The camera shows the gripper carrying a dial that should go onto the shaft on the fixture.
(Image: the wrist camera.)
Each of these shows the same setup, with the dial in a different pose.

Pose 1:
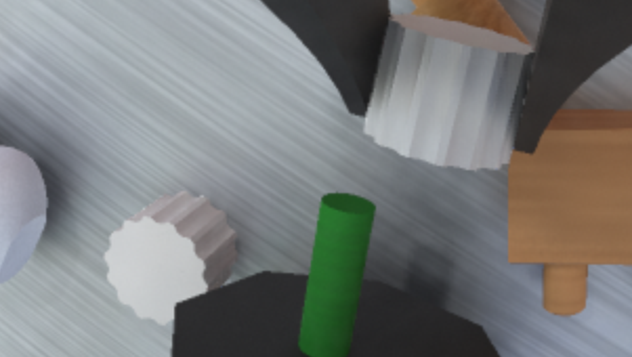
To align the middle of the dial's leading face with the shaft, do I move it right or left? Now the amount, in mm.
Left, 12.0 mm

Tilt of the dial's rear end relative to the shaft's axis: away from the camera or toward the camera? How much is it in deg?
Toward, 1°

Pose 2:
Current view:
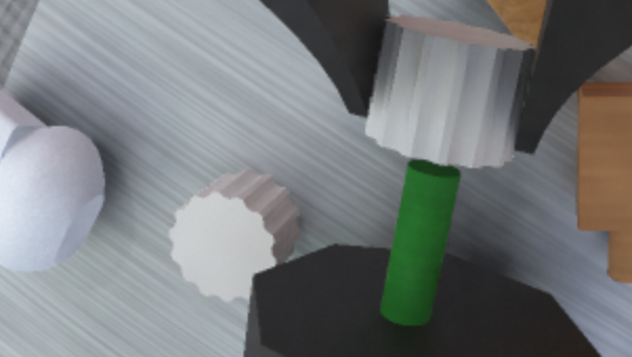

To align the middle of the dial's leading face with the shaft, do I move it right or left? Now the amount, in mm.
Right, 0.1 mm

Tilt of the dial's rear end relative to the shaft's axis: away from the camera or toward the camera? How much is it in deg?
0°

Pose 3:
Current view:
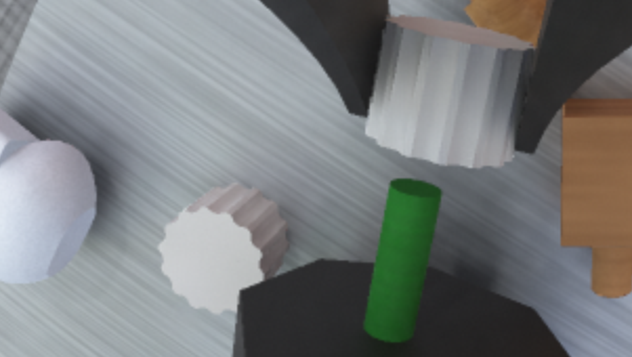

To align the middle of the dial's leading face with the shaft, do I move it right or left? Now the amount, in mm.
Left, 2.2 mm

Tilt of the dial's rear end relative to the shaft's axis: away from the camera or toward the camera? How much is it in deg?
0°

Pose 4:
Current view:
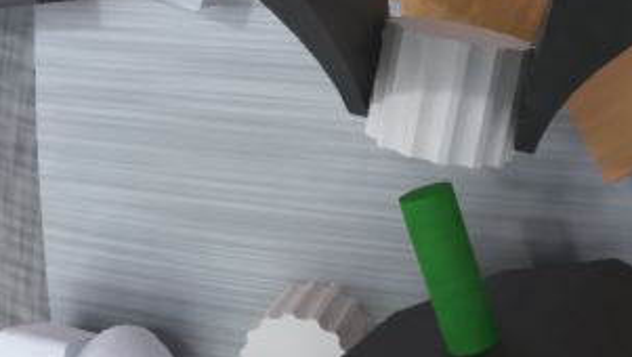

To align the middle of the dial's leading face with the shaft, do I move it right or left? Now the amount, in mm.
Left, 4.4 mm

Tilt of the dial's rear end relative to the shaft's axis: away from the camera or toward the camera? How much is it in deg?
Toward, 8°

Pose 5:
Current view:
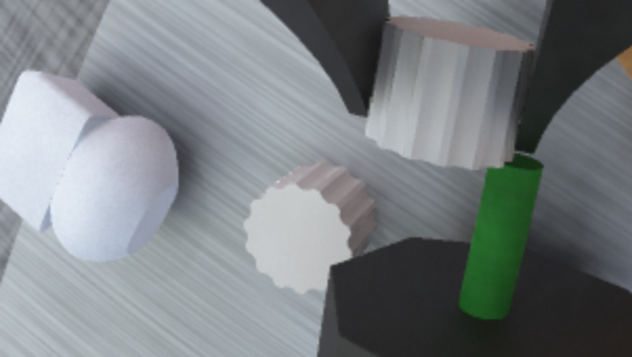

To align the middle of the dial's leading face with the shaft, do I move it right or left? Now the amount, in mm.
Right, 12.8 mm

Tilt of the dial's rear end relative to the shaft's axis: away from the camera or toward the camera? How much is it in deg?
0°
